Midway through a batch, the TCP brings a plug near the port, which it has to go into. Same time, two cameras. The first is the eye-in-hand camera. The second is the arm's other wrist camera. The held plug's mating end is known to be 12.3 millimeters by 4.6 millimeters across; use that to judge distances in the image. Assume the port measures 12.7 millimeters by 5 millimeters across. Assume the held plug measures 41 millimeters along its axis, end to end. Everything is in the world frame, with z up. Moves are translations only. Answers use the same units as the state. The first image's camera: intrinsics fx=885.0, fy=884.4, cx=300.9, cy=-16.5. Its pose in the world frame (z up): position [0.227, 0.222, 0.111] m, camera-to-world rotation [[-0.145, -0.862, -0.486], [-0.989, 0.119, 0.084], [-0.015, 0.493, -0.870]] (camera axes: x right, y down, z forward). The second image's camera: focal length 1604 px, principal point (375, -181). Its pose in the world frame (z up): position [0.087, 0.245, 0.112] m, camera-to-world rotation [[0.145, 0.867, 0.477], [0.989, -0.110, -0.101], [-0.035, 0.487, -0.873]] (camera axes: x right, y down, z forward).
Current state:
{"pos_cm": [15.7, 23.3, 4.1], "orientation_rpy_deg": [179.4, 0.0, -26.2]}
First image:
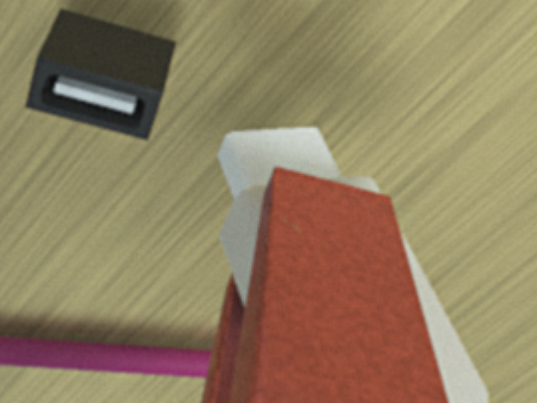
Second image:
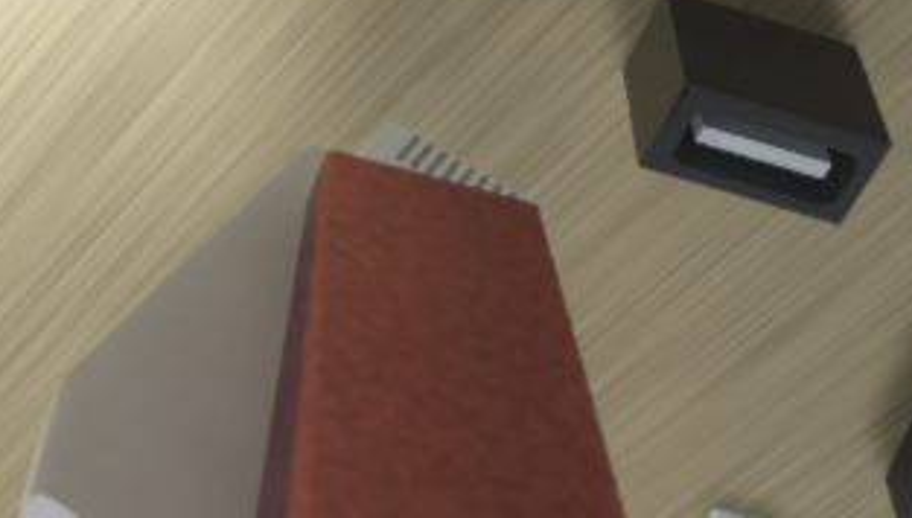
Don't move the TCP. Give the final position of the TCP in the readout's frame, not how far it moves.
[15.7, 23.3, 4.1]

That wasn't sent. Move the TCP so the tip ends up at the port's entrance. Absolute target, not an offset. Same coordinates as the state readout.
[16.2, 25.4, 3.6]
